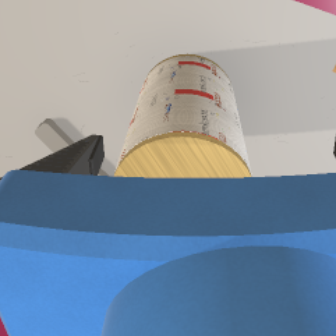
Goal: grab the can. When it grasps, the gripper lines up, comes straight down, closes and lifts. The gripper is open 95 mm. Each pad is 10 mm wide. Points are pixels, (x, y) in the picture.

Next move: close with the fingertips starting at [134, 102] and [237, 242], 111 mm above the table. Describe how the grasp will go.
It's held firmly, and lifts cleanly.
